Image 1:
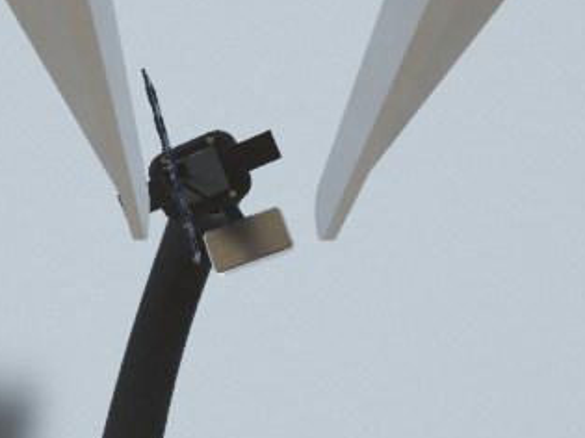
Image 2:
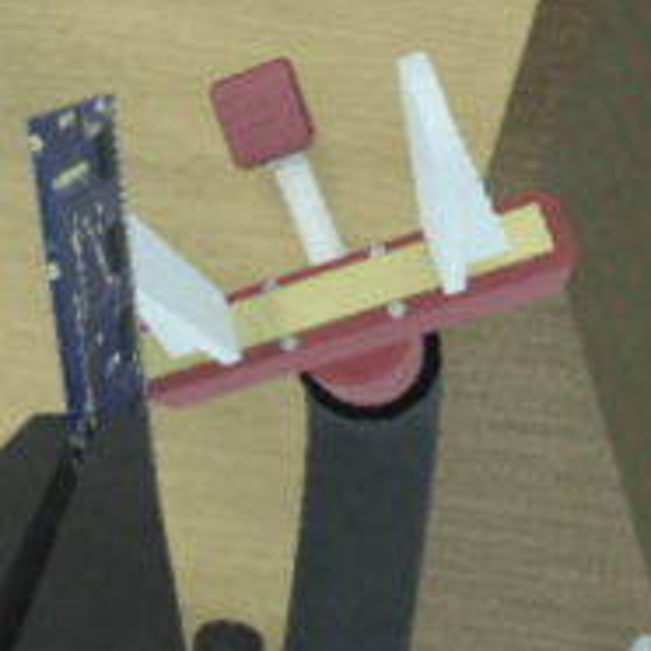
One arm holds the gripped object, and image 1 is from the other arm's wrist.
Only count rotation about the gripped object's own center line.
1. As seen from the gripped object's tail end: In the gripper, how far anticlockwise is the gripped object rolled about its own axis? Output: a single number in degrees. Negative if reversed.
+7
